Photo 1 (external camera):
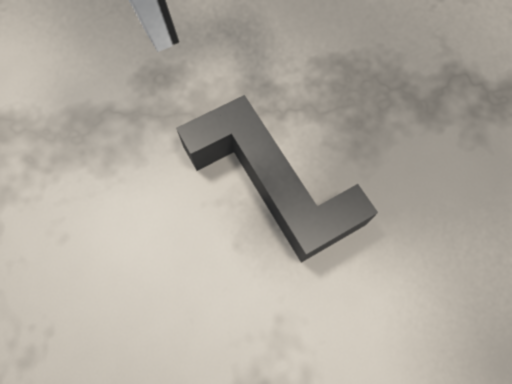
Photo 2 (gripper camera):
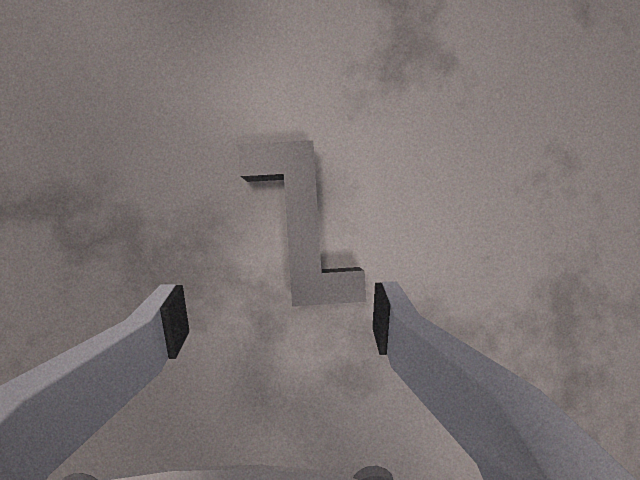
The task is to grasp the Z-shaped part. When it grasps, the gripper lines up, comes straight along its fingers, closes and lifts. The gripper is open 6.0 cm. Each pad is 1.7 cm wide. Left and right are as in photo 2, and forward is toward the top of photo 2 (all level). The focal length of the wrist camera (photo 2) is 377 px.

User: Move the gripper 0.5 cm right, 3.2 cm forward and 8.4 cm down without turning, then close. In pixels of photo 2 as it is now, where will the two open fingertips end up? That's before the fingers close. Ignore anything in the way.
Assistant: (247, 219) and (357, 218)

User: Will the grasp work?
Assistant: Yes.

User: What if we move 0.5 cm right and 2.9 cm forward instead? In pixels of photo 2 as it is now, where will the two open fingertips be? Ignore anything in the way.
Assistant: (202, 217) and (389, 215)

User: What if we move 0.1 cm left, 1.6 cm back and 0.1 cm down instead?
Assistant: (185, 359) and (370, 355)
